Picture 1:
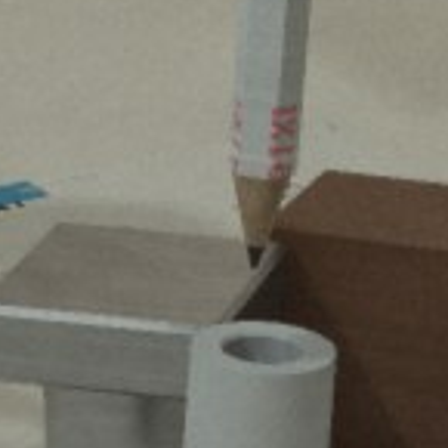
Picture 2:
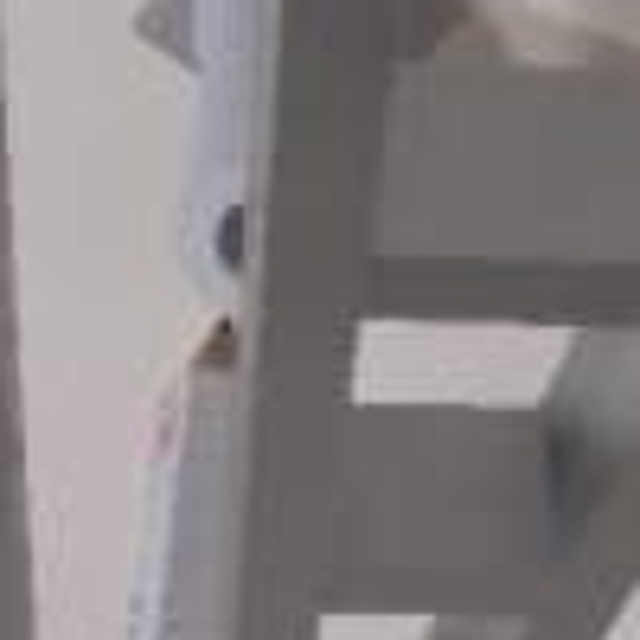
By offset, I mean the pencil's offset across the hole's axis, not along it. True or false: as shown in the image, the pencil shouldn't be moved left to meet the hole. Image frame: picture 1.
True
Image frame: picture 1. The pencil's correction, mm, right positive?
2 mm
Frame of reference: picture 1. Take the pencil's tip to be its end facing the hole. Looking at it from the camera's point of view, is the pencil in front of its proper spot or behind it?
front
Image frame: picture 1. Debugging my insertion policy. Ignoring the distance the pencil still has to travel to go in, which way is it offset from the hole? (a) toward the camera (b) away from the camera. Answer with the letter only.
a
